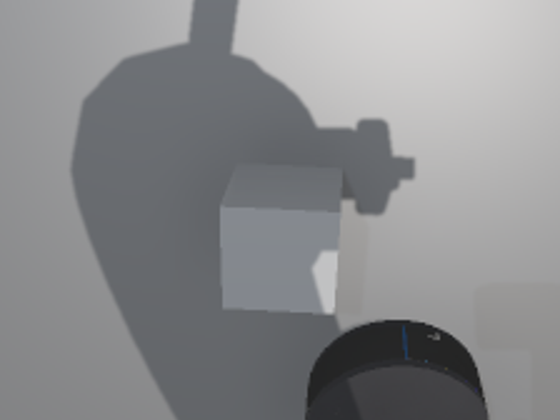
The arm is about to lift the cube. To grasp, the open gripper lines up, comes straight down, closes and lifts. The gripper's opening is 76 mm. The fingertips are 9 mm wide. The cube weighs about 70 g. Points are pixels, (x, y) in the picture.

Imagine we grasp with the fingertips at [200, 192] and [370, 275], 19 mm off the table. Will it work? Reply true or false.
true
